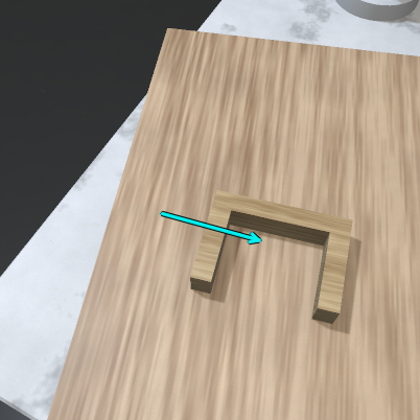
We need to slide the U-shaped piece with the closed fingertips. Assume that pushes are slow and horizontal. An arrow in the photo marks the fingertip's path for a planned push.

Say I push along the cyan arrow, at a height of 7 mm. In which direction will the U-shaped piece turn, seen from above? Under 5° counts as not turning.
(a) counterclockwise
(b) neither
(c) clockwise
b
